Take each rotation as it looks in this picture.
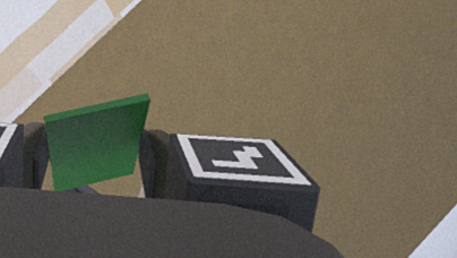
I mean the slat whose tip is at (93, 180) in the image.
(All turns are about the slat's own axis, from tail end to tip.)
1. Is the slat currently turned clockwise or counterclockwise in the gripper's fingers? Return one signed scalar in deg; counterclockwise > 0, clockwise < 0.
18
